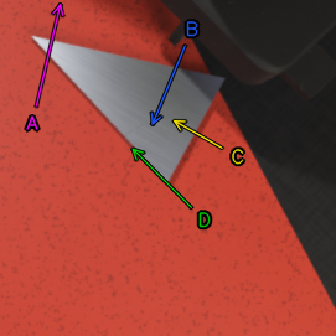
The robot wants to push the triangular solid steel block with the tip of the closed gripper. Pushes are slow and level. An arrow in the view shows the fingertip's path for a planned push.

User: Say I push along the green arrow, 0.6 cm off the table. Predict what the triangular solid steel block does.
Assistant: It slides, and turns clockwise by about 20° (seen from above).
